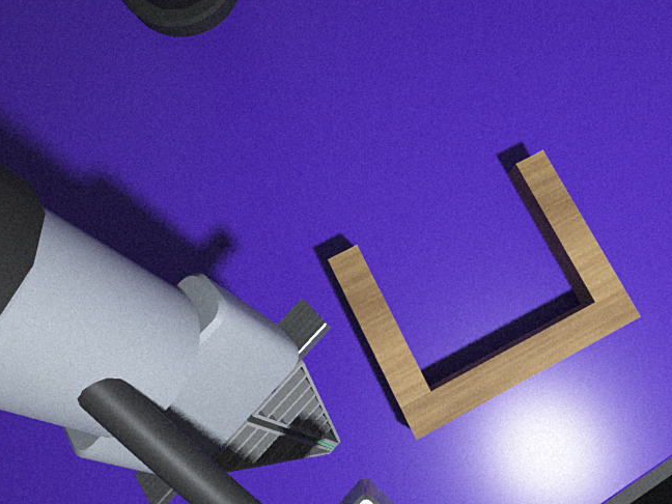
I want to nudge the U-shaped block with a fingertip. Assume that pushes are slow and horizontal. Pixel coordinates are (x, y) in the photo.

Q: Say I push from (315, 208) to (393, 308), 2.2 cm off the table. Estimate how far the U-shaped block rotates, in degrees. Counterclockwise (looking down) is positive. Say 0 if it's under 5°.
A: 16
